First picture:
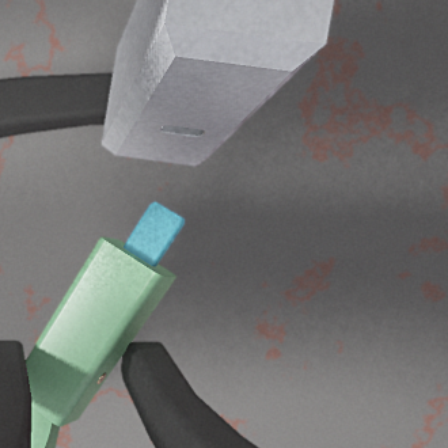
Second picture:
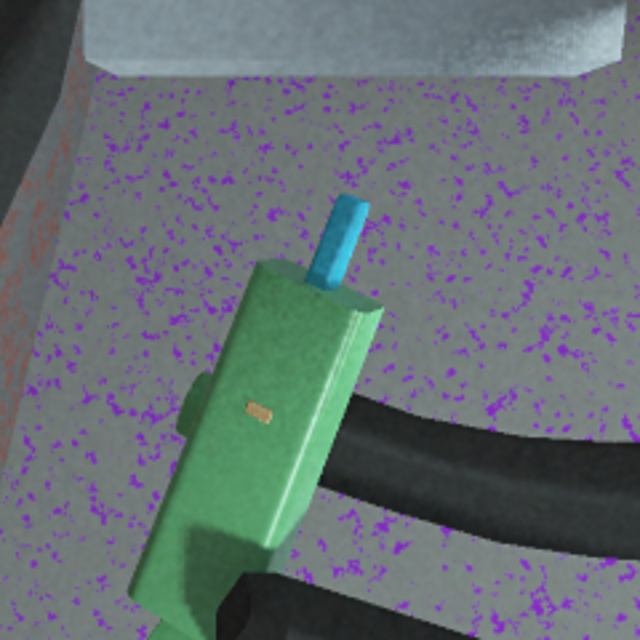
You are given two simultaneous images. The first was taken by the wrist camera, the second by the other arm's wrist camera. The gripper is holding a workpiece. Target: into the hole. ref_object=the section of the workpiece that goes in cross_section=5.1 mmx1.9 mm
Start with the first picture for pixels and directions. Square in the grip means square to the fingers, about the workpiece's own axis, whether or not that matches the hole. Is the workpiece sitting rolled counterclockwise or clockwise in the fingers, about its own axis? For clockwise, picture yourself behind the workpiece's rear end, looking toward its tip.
counterclockwise
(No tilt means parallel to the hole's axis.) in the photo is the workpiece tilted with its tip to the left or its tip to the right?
right
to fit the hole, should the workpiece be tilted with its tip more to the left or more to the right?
left
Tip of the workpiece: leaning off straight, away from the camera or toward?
Toward
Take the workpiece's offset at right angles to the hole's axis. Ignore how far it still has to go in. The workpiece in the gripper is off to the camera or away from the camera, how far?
To the camera, 6 mm.
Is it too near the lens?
Yes
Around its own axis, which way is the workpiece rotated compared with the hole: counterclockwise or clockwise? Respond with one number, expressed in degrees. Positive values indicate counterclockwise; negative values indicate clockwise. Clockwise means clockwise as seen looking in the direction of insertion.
+26
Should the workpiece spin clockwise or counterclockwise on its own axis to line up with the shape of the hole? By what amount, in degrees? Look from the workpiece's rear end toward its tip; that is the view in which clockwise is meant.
clockwise, 26 degrees
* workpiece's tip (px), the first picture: (169, 210)
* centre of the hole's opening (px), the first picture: (182, 131)
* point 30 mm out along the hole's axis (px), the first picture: (145, 347)
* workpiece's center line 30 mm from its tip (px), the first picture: (51, 392)
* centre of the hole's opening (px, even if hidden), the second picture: (284, 38)
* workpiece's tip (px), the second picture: (355, 198)
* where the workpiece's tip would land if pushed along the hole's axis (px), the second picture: (363, 45)
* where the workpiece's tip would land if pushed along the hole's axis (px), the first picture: (186, 113)
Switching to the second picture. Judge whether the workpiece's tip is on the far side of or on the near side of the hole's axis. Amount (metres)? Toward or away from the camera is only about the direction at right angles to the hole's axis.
0.000 m
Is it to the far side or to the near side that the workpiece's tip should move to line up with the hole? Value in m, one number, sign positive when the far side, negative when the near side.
0.000
